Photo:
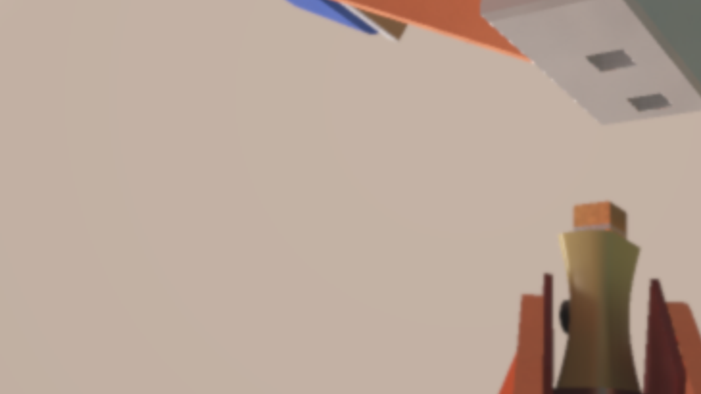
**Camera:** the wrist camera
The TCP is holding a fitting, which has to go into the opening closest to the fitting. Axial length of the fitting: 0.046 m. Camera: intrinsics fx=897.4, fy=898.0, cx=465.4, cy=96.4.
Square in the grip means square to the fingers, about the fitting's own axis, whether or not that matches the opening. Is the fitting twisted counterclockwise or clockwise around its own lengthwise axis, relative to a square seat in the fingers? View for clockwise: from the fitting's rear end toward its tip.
counterclockwise
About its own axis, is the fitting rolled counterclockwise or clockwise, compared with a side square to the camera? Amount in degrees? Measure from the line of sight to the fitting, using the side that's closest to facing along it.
counterclockwise, 26 degrees
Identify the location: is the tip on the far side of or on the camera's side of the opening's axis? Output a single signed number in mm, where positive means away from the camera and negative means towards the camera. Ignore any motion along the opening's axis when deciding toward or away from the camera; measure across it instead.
-4.2
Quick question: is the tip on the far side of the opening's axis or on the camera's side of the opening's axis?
camera's side
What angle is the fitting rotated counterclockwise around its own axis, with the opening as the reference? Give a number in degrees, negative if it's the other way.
4
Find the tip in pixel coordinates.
(600, 208)
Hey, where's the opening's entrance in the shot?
(611, 61)
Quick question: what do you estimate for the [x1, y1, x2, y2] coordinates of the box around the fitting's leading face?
[573, 200, 626, 215]
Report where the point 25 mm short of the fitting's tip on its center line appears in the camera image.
(599, 370)
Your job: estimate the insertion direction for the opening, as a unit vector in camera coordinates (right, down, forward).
[0.06, -0.91, 0.40]
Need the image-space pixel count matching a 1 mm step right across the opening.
5.8
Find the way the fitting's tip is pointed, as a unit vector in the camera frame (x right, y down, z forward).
[0.06, -0.91, 0.40]
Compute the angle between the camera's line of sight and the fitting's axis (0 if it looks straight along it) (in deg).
73 degrees
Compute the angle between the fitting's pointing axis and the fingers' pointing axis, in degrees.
53 degrees
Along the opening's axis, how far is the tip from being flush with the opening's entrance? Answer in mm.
28.1 mm
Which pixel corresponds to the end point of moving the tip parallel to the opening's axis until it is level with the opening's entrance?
(600, 50)
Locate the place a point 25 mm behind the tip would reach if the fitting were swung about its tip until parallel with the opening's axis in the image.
(599, 370)
